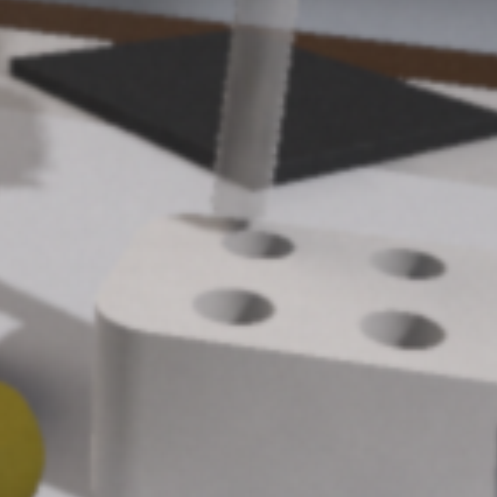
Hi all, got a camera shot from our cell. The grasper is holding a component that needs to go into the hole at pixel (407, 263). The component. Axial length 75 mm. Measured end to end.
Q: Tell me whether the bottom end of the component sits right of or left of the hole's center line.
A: left
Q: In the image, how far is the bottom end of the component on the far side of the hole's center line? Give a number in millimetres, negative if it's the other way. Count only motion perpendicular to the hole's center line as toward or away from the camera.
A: 9.3
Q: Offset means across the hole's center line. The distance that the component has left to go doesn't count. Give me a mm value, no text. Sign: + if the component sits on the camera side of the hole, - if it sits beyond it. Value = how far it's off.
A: -9.3
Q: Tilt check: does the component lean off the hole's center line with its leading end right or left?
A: left
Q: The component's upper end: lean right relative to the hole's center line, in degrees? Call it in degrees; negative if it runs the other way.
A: 3
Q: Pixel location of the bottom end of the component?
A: (238, 212)
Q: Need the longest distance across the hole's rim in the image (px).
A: 78 px
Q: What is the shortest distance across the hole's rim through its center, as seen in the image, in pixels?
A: 29 px
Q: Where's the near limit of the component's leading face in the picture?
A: (236, 219)
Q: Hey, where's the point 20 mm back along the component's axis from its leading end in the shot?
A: (252, 108)
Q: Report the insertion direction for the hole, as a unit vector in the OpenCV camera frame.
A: [-0.03, 0.93, 0.37]
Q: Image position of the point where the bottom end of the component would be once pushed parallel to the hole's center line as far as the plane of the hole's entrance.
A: (237, 227)
